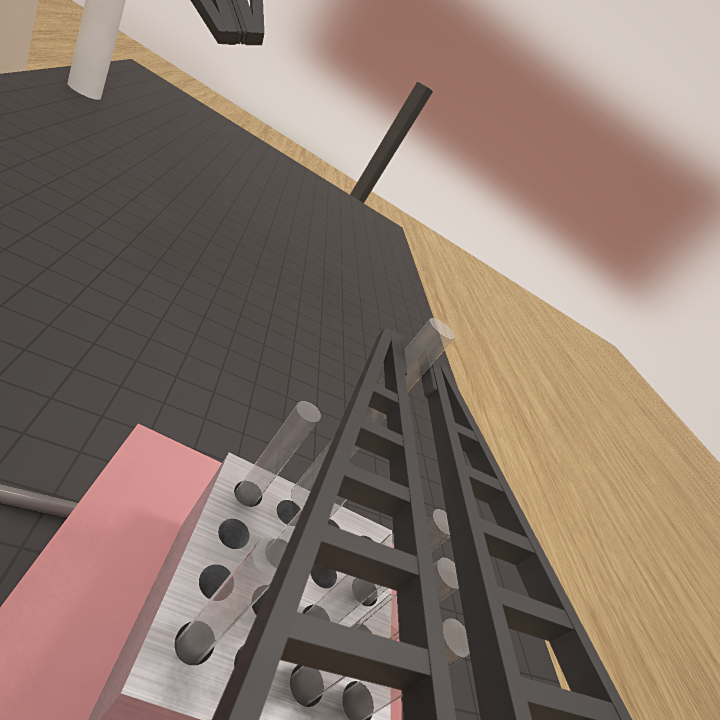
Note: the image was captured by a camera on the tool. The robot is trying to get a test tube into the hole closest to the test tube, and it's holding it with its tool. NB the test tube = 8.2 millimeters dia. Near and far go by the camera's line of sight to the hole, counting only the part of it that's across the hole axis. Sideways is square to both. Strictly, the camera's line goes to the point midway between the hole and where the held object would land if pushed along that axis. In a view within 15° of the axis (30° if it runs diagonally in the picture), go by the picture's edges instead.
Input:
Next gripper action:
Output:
It's lined up and straight, so slide it straight in.
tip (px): [300, 497]
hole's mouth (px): [289, 512]
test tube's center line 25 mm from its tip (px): [337, 453]
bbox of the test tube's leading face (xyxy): [290, 488, 309, 507]
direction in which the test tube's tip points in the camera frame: [-0.53, 0.71, 0.47]
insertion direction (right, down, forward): [-0.53, 0.71, 0.47]
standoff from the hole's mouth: 9.1 mm
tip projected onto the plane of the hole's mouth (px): [288, 512]
